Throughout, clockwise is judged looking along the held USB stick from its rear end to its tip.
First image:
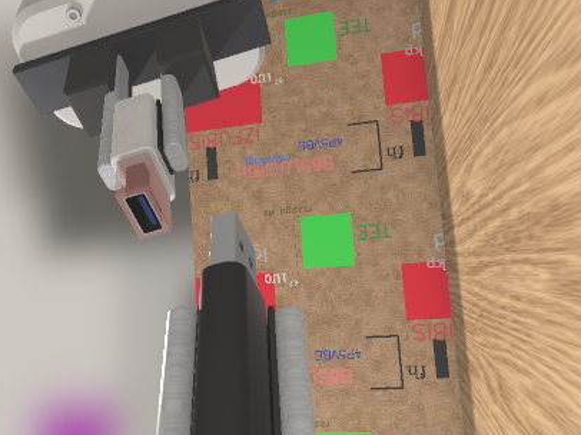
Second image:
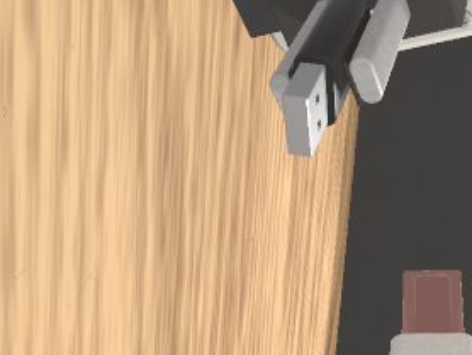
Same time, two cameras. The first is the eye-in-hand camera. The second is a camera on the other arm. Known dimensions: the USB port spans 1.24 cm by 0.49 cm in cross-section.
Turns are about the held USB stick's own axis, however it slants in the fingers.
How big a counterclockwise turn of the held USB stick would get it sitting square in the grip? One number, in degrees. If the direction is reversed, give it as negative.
-19
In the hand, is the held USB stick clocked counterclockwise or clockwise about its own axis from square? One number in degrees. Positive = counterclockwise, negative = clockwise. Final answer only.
19
